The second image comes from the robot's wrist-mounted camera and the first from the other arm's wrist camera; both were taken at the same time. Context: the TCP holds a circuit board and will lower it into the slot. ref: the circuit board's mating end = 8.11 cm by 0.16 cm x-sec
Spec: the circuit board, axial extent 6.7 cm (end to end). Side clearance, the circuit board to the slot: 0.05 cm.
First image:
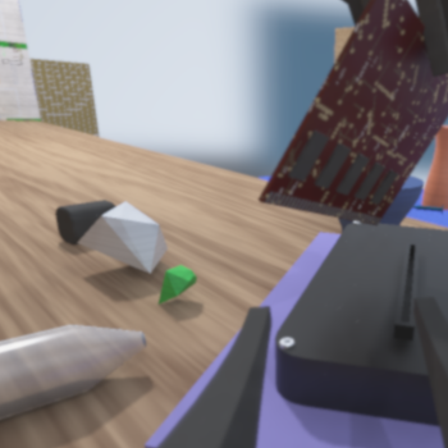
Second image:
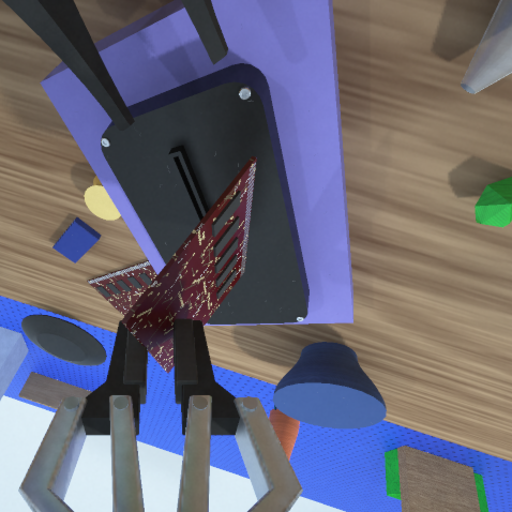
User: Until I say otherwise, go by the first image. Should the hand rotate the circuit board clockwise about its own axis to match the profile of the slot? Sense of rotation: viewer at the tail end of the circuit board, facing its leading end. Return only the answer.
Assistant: No

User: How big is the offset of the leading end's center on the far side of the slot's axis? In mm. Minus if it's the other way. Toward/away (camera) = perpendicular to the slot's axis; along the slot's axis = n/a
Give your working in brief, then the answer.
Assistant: The first image: leading end at [330, 215], slot at [409, 275]
The second image: leading end at [247, 228], slot at [205, 227]
Let g be the gap along the axis, d the offset away from the first image's camera, and s the offset to the right in the first image
s ≈ -32.0 mm
In the first image it looks 18.3 mm out along the axis: 0.93 g + 0.37 d + 0.04 s = 18.3
In the second image it looks 16.9 mm across the axis (right is positive): 0.63 d - 0.77 s = 16.9
Solving: g = 25.9 mm, d = -12.3 mm
Final answer: -12.3

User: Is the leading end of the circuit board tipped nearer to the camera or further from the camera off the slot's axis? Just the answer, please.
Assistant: Nearer

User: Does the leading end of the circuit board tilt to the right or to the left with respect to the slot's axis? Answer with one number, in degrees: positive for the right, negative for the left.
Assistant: -29

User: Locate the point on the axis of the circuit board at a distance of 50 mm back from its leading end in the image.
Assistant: [407, 91]

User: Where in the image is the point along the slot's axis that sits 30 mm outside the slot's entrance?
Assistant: [417, 203]

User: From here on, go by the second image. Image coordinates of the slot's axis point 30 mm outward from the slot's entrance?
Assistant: [192, 268]

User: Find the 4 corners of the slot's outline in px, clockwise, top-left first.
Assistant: [173, 159], [178, 157], [229, 278], [225, 279]

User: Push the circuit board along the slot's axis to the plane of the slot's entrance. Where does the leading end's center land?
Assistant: [256, 190]

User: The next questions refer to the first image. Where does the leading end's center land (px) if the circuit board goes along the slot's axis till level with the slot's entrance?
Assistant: [328, 281]

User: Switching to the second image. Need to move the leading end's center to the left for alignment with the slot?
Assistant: Yes

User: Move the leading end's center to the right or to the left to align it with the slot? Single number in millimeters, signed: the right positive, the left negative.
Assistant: -19.0
